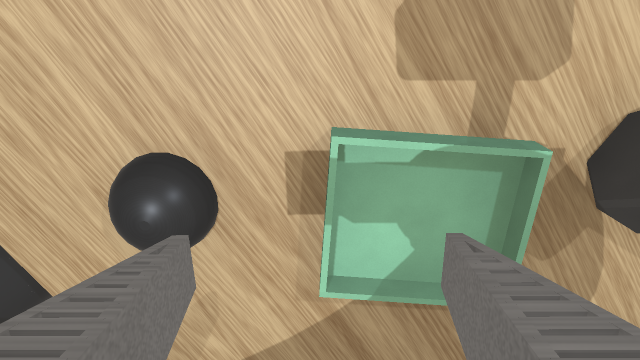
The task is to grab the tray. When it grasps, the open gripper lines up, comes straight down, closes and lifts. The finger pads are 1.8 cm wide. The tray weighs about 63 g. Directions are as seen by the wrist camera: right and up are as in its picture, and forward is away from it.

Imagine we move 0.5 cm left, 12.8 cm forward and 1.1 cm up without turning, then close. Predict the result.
It's held firmly, and lifts cleanly.
